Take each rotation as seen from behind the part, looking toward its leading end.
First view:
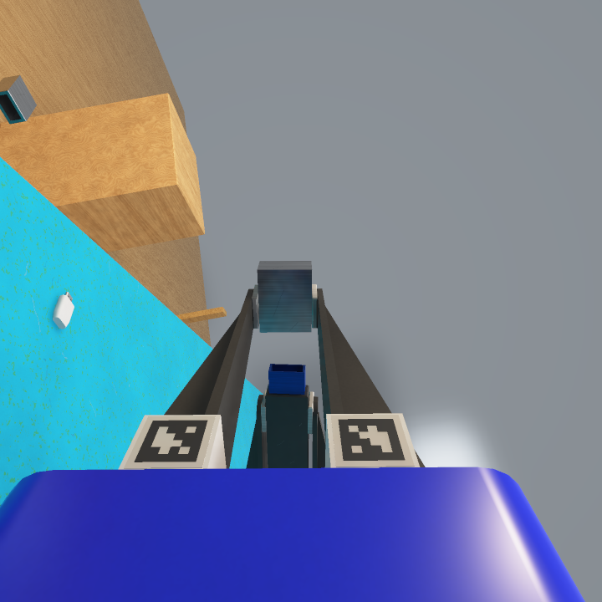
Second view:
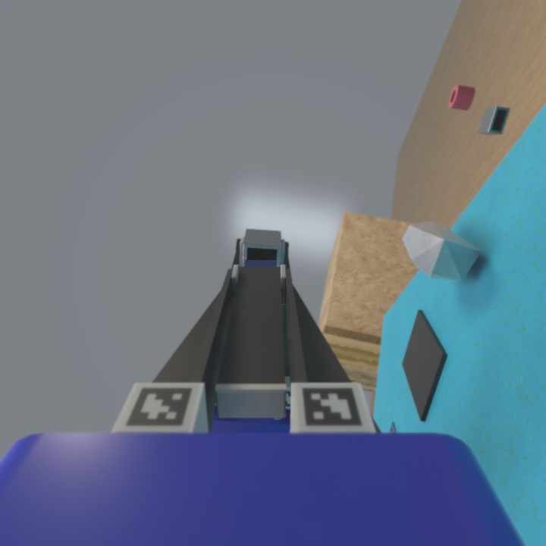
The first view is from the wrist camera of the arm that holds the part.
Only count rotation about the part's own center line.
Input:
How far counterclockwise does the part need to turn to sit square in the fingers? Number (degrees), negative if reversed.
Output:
0
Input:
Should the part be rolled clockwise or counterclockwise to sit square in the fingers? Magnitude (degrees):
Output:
0°
